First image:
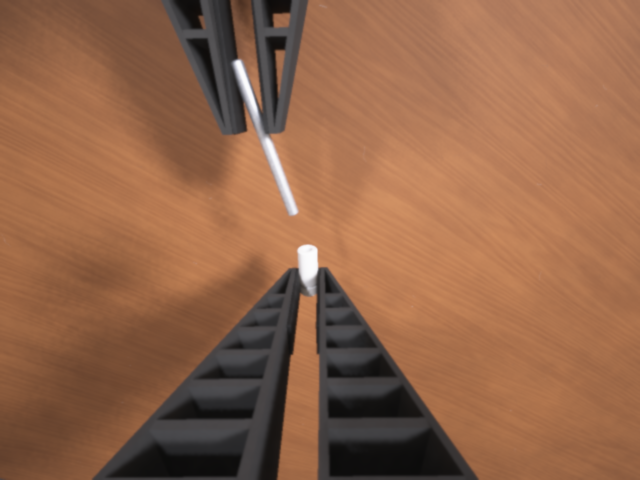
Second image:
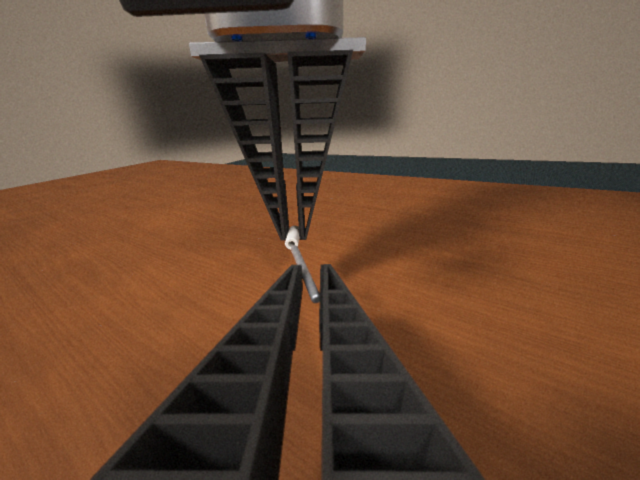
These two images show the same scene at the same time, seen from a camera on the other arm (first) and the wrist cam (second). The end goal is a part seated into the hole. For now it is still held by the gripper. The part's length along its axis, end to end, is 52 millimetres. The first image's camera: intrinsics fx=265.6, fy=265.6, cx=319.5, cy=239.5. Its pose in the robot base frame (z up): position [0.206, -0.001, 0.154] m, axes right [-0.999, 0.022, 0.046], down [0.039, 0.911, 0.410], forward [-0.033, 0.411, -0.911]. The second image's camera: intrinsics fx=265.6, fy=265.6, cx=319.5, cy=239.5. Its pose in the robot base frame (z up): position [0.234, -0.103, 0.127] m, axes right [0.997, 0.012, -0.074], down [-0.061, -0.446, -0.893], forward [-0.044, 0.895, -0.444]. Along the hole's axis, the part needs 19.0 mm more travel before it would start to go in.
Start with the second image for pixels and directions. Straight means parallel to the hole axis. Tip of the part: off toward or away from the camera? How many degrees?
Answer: Away, 6°
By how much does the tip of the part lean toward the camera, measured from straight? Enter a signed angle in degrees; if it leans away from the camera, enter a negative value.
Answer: -6°
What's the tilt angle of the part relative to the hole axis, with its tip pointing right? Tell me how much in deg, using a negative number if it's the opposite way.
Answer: -15
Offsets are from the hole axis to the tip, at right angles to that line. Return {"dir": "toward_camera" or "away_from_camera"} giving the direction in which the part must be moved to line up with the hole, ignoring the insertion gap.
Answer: {"dir": "away_from_camera"}
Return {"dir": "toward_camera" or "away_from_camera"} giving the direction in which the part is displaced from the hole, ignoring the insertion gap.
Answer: {"dir": "toward_camera"}
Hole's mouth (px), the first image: (307, 249)
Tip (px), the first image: (293, 213)
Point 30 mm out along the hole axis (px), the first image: (304, 181)
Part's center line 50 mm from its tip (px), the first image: (238, 68)
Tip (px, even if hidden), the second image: (294, 248)
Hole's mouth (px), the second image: (291, 244)
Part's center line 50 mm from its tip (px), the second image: (315, 297)
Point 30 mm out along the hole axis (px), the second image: (285, 268)
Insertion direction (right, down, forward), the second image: [0.01, -0.42, 0.91]
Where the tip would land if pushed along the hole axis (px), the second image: (297, 234)
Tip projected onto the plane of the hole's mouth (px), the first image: (296, 256)
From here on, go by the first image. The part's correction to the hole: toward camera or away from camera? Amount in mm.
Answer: Away from camera, 6.2 mm.
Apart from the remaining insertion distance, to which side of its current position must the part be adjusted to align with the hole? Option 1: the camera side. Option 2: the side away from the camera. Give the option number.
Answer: 2
